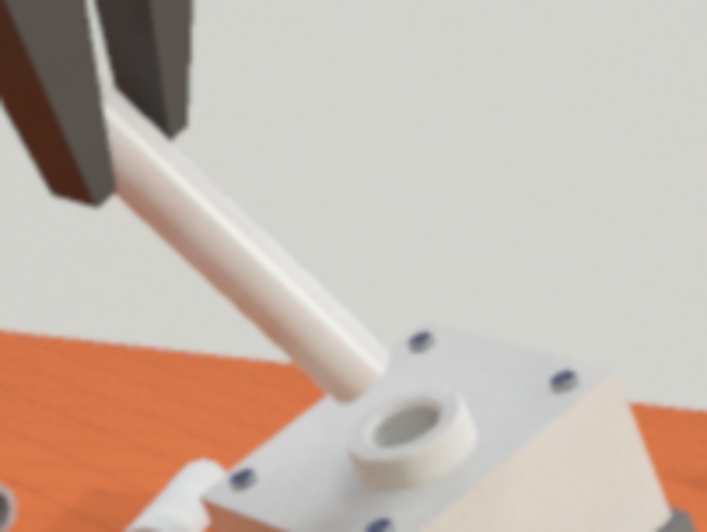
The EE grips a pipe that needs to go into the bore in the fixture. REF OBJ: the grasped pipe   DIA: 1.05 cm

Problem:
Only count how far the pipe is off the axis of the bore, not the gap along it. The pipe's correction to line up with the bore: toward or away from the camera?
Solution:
Away
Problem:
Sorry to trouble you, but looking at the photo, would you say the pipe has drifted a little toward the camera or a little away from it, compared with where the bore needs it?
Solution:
toward
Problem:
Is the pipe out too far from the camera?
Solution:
No
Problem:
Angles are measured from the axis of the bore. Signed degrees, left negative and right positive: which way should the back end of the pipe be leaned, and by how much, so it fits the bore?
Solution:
+21.0°
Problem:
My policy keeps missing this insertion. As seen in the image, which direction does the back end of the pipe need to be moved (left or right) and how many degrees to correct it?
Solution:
Right, 21.0 degrees
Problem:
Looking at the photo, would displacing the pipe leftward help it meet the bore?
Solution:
No
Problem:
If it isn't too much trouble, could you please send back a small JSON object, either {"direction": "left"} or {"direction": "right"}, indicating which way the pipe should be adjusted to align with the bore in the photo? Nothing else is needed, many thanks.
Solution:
{"direction": "right"}
